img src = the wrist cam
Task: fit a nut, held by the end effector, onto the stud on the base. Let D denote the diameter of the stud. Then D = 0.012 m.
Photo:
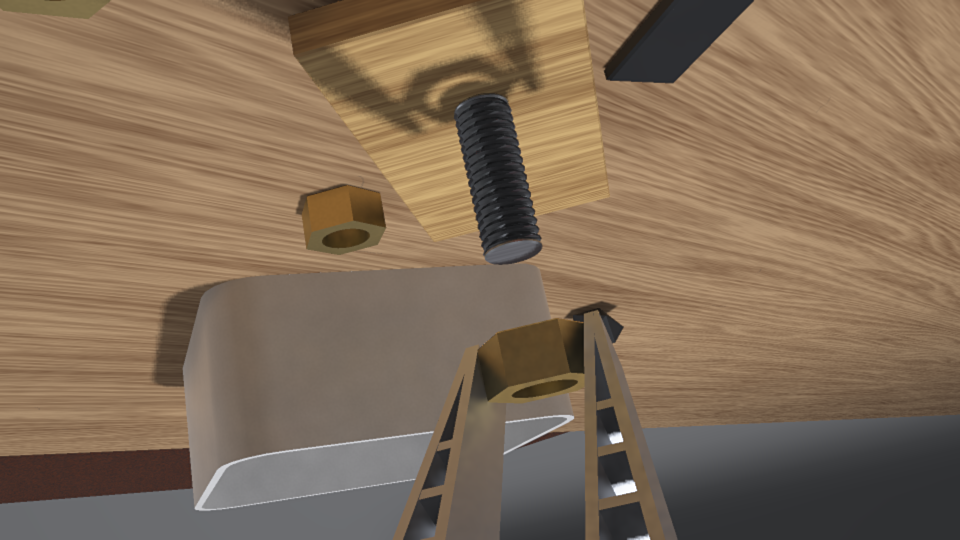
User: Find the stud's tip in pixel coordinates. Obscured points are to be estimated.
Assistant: [514, 254]

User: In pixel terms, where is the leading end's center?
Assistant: [533, 336]

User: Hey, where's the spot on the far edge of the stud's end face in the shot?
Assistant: [516, 263]

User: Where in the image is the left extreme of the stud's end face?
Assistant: [485, 260]

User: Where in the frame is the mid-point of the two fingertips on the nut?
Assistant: [543, 357]

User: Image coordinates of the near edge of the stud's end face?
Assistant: [511, 244]

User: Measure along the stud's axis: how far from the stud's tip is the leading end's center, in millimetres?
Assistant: 17 mm

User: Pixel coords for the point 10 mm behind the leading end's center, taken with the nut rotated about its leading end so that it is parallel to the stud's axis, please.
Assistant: [544, 387]

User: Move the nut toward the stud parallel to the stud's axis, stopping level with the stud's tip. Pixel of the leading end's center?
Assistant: [514, 255]

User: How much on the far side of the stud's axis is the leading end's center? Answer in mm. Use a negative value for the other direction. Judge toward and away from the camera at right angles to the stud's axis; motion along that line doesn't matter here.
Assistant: 1
